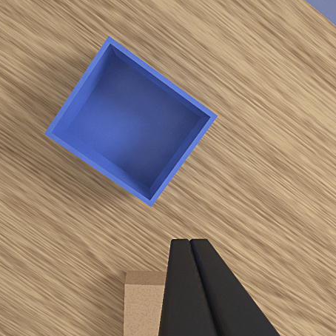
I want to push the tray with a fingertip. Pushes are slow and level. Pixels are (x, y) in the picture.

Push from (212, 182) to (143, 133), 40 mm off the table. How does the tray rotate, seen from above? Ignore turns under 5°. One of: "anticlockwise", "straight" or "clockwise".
straight
